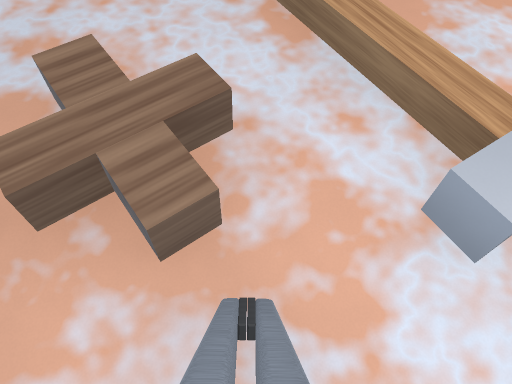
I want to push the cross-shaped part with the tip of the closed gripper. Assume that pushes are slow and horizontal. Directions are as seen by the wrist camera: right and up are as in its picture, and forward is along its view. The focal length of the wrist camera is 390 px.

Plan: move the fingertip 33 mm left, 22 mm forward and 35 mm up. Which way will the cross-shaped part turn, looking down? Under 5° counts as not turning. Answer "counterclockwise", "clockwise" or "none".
none

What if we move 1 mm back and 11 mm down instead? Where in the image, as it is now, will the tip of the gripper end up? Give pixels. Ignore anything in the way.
(247, 340)
